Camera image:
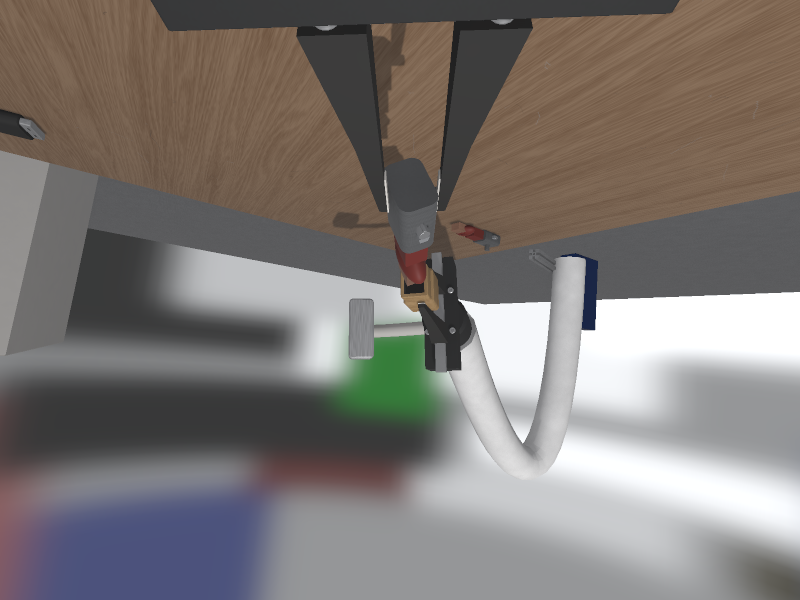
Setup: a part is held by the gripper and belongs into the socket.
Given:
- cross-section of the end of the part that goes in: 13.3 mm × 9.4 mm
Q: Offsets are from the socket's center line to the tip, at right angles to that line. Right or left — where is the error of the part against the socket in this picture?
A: Right

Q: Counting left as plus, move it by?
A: 2 mm

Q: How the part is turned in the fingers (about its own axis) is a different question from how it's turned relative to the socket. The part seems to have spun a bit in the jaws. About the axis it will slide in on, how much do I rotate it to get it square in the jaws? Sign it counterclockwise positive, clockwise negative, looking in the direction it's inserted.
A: -21°

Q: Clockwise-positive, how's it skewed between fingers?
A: -21°

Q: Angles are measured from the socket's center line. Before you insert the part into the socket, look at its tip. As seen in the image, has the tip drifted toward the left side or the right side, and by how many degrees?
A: The left side, 13 degrees

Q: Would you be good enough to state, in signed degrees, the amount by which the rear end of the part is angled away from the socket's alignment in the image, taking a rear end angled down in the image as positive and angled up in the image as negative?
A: -6°

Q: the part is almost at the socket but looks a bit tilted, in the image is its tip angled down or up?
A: its tip is angled down.

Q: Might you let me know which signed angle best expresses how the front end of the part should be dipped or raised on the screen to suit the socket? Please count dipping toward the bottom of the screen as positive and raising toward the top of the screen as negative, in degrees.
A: -6°

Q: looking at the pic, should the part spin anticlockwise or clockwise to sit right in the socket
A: clockwise
